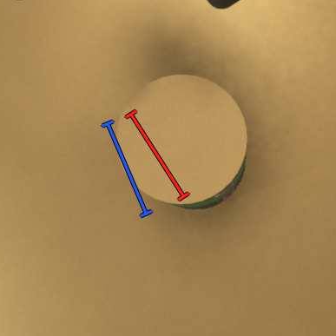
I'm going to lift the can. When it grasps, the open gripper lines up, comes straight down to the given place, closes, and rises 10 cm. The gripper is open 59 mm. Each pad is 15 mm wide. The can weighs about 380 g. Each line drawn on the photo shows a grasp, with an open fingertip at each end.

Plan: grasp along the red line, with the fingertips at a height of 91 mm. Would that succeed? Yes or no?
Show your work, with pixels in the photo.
Open fingertips: (130, 114) and (183, 196)
Way in: a finger hits the can at (193, 190).
Answer: No
